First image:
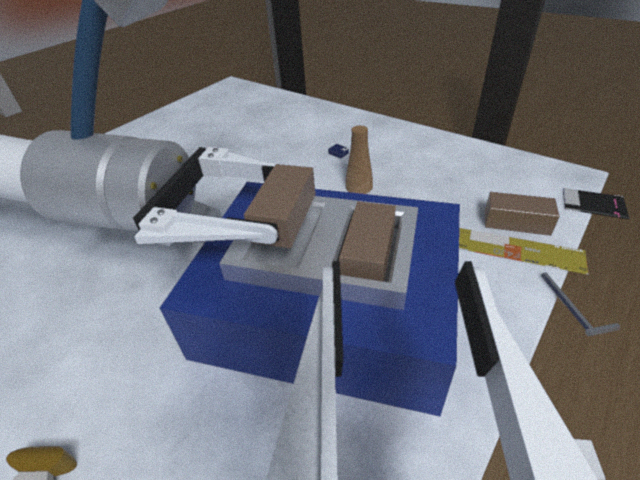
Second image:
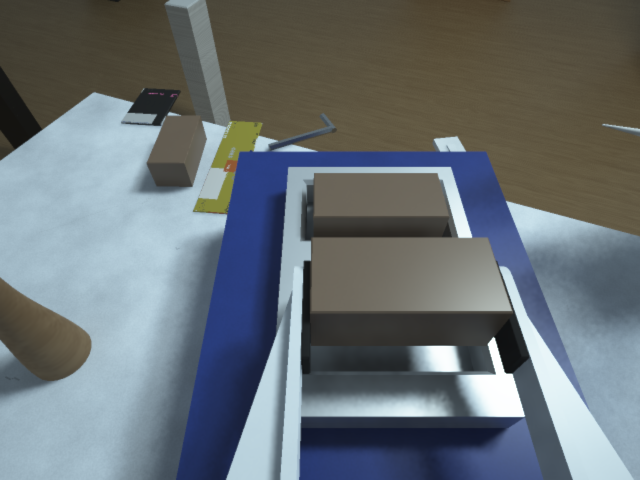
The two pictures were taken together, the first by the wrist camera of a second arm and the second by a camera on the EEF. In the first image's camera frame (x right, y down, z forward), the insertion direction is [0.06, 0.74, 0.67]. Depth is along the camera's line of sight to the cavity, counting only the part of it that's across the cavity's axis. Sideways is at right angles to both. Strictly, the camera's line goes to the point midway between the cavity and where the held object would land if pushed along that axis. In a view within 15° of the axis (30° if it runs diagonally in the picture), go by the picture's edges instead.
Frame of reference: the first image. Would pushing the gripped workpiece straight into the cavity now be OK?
Yes. It's lined up and straight, so guide it straight in.

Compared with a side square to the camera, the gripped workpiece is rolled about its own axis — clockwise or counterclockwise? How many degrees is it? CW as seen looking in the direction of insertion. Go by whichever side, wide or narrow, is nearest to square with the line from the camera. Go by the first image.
24° clockwise

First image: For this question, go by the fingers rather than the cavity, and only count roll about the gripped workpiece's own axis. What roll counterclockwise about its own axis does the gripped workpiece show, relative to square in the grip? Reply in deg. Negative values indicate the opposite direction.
0
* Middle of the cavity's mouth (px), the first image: x=286, y=229
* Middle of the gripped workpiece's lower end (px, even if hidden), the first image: x=285, y=217
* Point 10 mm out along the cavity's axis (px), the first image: x=285, y=218
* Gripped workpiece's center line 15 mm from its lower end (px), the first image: x=282, y=199
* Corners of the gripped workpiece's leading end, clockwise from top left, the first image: x=280, y=191, x=314, y=195, x=290, y=248, x=251, y=242
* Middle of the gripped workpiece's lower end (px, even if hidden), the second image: x=393, y=309
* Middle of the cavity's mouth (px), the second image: x=389, y=323
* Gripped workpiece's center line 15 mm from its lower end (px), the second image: x=400, y=287
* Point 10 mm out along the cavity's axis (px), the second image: x=393, y=310
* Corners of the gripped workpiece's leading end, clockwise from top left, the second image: x=313, y=277, x=466, y=277, x=484, y=345, x=312, y=345
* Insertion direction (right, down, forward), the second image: [0.00, 0.62, 0.79]
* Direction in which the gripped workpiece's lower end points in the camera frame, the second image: [0.00, 0.62, 0.79]
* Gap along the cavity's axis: 11 mm
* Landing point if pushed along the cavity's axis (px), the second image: x=389, y=323
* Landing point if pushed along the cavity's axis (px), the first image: x=286, y=229
